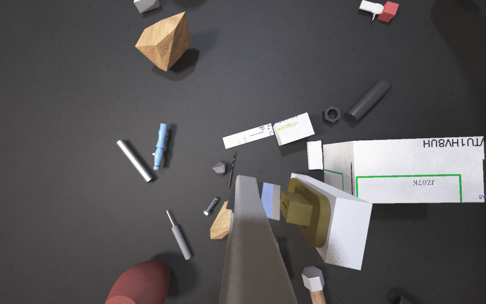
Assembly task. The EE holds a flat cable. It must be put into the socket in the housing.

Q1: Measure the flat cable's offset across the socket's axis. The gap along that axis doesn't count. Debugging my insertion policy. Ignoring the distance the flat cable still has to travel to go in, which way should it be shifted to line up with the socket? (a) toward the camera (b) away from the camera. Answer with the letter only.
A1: b
